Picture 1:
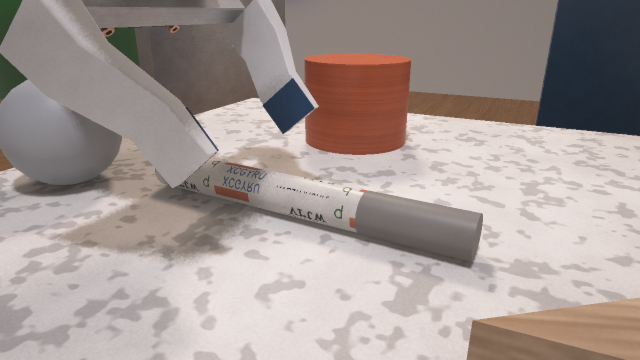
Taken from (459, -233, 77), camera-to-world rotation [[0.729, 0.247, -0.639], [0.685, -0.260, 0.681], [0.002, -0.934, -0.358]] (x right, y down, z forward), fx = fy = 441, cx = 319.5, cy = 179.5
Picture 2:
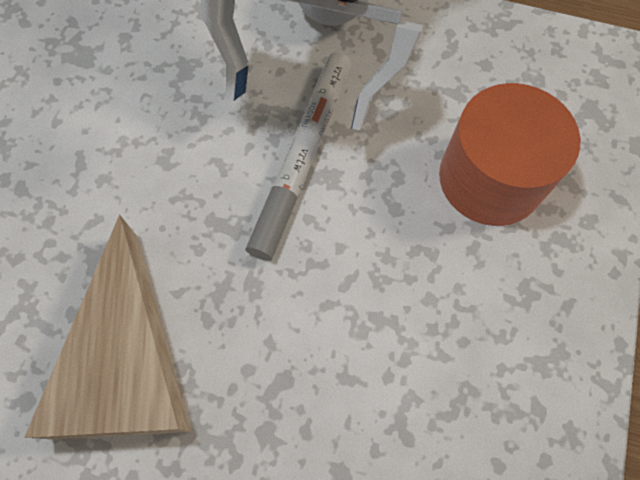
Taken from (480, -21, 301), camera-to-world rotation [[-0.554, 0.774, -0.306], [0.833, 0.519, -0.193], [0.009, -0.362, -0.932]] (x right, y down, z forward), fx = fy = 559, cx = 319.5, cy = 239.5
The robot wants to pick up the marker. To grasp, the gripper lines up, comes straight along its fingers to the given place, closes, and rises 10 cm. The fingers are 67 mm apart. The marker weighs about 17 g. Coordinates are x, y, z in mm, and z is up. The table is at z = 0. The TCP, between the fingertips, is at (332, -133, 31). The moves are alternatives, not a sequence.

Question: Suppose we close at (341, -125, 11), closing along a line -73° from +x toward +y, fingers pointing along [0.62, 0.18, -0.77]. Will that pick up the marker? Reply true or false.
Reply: true

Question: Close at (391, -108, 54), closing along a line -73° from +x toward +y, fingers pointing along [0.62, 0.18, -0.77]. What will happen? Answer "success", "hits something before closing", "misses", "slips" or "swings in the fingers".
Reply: misses

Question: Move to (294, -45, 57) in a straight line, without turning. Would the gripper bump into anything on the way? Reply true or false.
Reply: true

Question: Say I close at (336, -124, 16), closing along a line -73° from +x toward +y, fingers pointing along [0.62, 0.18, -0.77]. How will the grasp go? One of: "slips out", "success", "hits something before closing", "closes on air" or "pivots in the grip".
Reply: success

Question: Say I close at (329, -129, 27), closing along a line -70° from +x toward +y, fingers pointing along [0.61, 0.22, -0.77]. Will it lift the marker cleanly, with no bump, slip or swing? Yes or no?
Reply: No

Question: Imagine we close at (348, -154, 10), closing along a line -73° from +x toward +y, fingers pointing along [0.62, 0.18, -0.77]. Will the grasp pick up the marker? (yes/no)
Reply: no

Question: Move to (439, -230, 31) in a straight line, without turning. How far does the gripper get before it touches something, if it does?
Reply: All the way

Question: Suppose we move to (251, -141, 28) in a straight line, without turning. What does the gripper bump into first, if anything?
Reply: The ball
